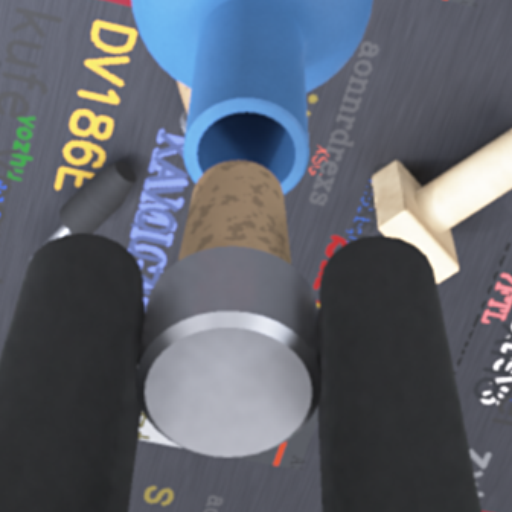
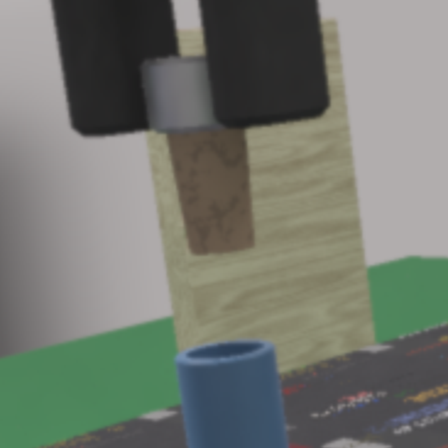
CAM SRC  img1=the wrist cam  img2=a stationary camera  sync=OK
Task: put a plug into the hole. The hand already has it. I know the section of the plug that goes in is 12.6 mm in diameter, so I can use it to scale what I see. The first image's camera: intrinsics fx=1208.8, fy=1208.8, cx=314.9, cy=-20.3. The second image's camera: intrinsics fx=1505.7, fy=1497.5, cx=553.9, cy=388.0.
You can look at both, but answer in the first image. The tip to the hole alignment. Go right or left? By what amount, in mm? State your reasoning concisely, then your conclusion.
Tip at [238, 199], hole at [246, 154]
Gap along the axis ≈ 16.5 mm
Pushed straight in, it lands at [241, 127]
Its miss has a component of 6.1 px left
Scale that way ≈ 7.64 px/mm
Offset = 6.1 / 7.64 = 0.8 mm
So: 0.8 mm right

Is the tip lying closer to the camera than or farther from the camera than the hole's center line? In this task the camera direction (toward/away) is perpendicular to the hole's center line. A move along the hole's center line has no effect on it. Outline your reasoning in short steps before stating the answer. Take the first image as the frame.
The first image: tip at [238, 199], hole at [246, 154]
The second image: tip at [222, 249], hole at [224, 350]
Let g be the gap along the axis, d the offset away from the first image's camera, and s the offset to the right in the first image
s ≈ -0.8 mm
In the first image it looks 5.3 mm out along the axis: 0.53 g + 0.85 d = 5.3
In the second image it looks 16.9 mm out along the axis: 0.98 g - 0.15 d - 0.12 s = 16.9
Solving: g = 16.5 mm, d = -4.1 mm
So: Closer
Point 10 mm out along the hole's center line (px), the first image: [244, 197]
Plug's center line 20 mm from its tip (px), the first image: [232, 309]
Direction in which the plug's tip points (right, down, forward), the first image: [-0.03, -0.40, 0.92]
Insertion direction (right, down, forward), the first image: [-0.03, -0.40, 0.91]
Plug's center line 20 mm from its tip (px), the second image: [205, 130]
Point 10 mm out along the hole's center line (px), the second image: [216, 292]
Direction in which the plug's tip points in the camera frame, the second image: [0.09, 0.97, 0.24]
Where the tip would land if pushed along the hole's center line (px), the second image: [236, 344]

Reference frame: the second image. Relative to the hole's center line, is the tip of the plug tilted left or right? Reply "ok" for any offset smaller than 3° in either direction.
ok
